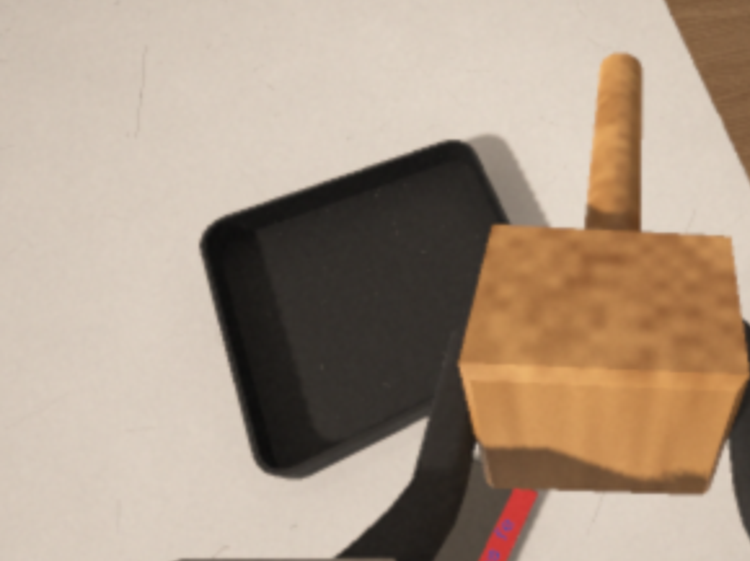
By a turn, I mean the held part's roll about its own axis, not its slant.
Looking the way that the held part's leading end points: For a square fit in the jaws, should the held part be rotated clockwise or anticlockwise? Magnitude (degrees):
4 deg anticlockwise
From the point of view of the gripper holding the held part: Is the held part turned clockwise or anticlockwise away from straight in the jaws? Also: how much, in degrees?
4 deg clockwise
